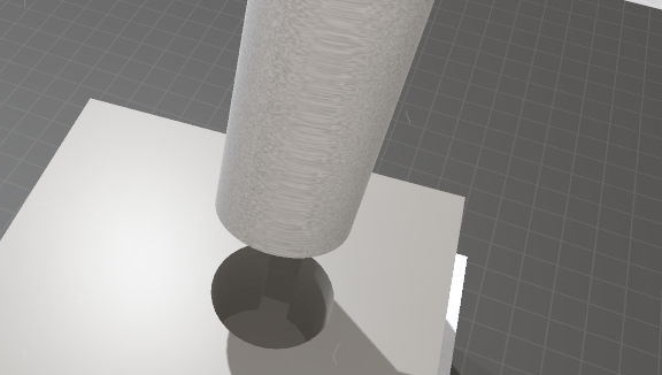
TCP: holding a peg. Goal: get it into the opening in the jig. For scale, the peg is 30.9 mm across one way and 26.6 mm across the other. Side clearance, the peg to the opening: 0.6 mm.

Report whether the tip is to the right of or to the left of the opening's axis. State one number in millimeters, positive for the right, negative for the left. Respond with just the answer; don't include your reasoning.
-1.4
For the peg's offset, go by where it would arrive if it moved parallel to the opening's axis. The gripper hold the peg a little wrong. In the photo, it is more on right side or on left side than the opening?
Left side
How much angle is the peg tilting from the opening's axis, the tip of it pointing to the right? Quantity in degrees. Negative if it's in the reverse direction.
-2
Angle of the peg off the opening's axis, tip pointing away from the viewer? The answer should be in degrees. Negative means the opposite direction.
-14
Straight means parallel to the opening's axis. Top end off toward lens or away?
away
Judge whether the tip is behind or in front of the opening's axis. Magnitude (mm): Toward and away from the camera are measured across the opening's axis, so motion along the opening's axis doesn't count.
Behind, 2.5 mm
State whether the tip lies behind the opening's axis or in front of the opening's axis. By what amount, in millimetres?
Behind, 2.5 mm
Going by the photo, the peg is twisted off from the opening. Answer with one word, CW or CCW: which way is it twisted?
CCW
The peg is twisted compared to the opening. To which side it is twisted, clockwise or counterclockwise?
Counterclockwise
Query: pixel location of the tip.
(283, 210)
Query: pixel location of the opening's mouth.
(272, 293)
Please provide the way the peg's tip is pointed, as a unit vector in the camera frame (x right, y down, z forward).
[-0.11, 0.70, 0.70]
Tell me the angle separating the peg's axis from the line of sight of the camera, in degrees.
53°
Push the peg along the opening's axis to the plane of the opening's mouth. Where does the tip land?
(268, 282)
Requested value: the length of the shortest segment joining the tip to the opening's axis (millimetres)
2.9 mm
